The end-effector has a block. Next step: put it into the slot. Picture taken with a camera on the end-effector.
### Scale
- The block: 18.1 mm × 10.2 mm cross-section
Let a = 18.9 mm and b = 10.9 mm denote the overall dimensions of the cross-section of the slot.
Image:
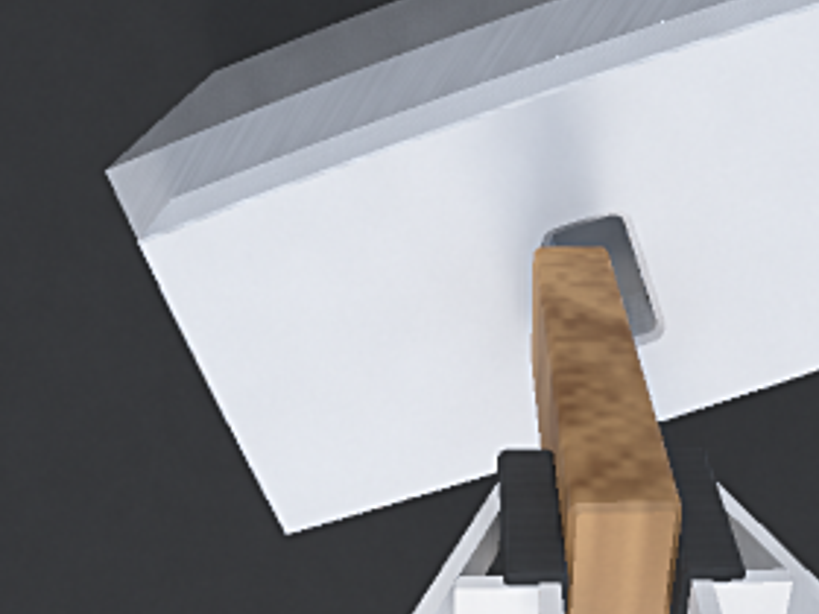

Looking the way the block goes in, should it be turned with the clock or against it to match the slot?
Against it

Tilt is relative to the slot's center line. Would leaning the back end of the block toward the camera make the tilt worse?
No

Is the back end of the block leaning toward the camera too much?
No

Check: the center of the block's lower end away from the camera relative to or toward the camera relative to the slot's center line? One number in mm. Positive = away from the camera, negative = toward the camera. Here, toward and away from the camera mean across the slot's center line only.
0.5

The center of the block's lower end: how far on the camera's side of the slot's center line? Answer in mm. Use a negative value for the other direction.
-0.5

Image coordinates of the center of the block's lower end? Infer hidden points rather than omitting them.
(568, 305)

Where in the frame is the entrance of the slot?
(604, 286)

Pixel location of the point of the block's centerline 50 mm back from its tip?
(608, 518)

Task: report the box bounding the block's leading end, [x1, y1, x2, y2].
[535, 249, 602, 359]

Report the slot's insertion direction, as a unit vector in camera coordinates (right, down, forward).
[0.02, -0.41, 0.91]

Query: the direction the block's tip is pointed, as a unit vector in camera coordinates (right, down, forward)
[0.01, -0.44, 0.90]

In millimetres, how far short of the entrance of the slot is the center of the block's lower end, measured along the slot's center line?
2.8 mm

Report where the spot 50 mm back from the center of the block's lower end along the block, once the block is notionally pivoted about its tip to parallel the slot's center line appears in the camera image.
(602, 505)

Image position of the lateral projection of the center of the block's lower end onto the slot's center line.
(606, 294)

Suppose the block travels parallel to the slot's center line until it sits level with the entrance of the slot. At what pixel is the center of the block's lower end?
(567, 297)
